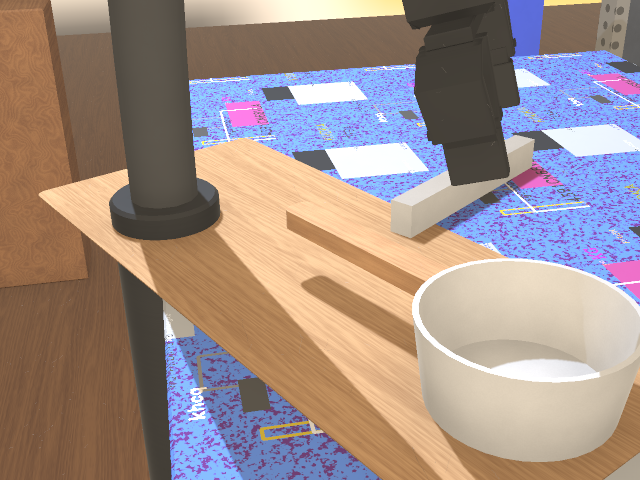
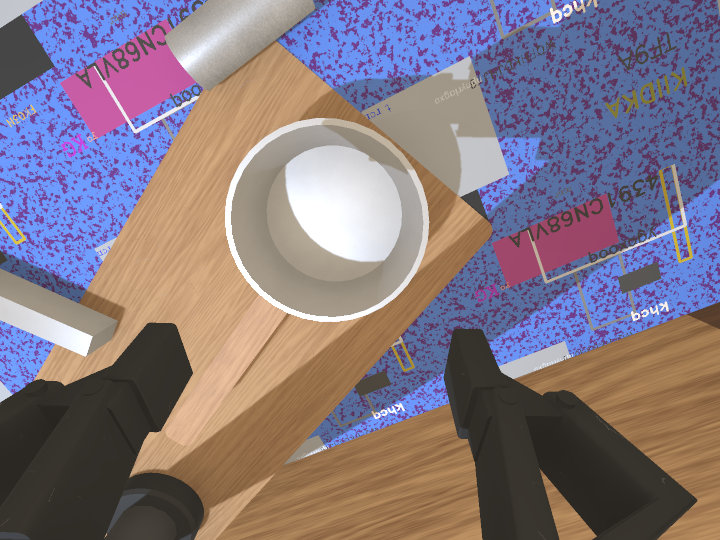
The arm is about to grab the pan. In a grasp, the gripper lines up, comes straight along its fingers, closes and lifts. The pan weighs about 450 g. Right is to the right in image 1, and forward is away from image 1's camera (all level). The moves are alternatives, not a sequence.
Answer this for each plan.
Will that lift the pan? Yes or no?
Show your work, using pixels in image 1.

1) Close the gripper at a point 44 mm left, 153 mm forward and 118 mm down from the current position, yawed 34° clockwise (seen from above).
Open fingertips: (328, 243) and (419, 205)
Their height above the table: 36 mm
Way in: a finger hits the pan at (303, 220).
Answer: No

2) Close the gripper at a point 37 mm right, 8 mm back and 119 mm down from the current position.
Open fingertips: (543, 404) and (546, 308)
Their height above the table: 35 mm
Way in: a finger hits the pan at (509, 373).
Answer: No
